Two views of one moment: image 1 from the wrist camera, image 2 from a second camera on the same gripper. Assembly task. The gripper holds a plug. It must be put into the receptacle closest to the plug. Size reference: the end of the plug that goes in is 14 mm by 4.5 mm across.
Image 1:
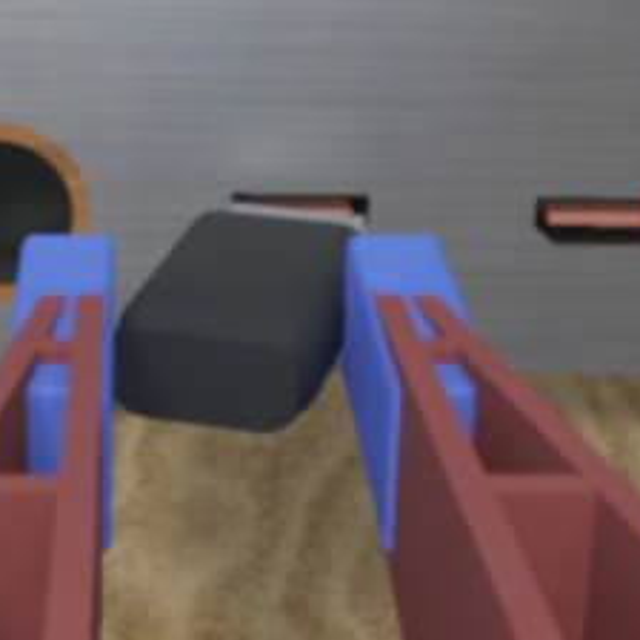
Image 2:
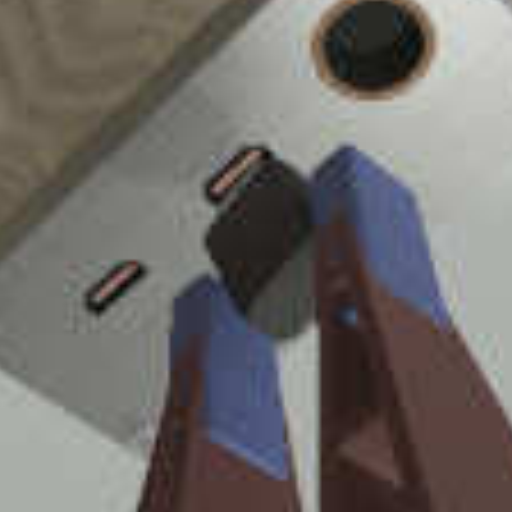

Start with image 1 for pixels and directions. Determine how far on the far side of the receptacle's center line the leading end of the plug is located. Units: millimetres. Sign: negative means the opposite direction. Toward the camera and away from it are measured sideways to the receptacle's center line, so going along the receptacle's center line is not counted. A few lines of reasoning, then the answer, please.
Image 1: tip at (299, 228), receptacle at (299, 217)
Image 2: tip at (243, 194), receptacle at (236, 174)
Let g be the gap along the axis, d the offset away from image 1's camera, and s the offset to the right in image 1
s ≈ -0.3 mm
In image 1 it looks 1.1 mm out along the axis: 0.35 g + 0.94 d = 1.1
In image 2 it looks 3.4 mm out along the axis: 0.55 g - 0.41 d + 0.73 s = 3.4
Solving: g = 5.8 mm, d = -1.0 mm
Answer: -1.0
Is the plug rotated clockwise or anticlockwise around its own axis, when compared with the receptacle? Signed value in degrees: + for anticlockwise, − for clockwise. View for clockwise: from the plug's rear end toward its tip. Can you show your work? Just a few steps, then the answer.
Across its tip, its midline runs from (234, 221) to (364, 235)
Matched to the receptacle, that would run from (234, 221) to (364, 236)
So it's rolled about 1° anticlockwise
Answer: 1
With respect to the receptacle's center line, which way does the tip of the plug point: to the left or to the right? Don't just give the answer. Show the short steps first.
Tip at (299, 228)
30 mm back along its center line: (226, 342)
If it were straight, that would be at (326, 341)
The difference has a component of 96.5 px to the left
At about 10.92 px/mm, that's 96.5 / 10.92 = 8.8 mm
Its rear end leans asin(8.8 / 30) = 17° that way, so its tip points to the right
Answer: Right
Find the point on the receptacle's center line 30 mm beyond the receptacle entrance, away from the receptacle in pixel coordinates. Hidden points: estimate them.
(325, 325)
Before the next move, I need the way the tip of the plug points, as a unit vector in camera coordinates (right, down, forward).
[0.30, -0.37, 0.88]
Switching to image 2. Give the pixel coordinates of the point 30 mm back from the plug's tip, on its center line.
(287, 263)
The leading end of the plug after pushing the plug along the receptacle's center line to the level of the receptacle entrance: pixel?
(242, 174)
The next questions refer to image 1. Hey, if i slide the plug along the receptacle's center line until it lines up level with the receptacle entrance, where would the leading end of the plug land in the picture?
(294, 209)
